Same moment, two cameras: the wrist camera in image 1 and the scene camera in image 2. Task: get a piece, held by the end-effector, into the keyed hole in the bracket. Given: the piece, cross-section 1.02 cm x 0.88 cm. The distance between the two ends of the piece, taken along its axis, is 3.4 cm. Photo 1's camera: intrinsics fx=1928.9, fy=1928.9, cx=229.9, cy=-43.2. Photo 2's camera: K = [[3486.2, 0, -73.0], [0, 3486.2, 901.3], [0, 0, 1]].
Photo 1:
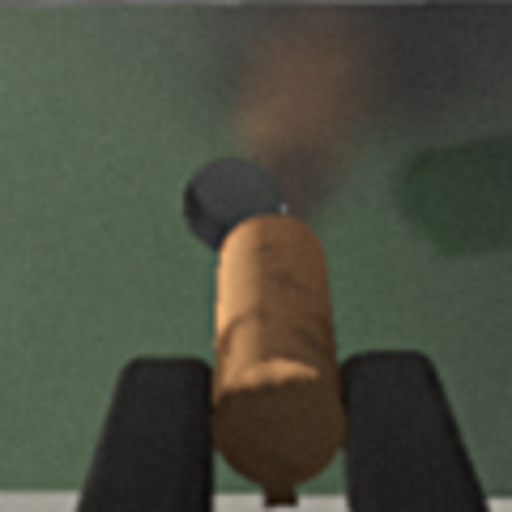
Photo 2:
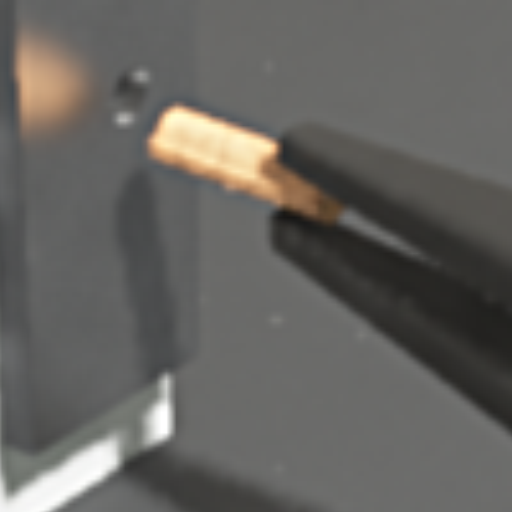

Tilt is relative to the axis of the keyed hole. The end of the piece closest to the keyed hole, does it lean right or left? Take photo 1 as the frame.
It leans left.

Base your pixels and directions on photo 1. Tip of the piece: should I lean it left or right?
Right.

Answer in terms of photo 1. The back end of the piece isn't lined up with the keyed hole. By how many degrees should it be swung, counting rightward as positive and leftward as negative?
-3°

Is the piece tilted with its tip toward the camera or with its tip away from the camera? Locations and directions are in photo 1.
It's tilted 4° with its tip away from the camera.

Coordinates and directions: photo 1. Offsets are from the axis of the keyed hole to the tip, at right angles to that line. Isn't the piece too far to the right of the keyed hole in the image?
Yes
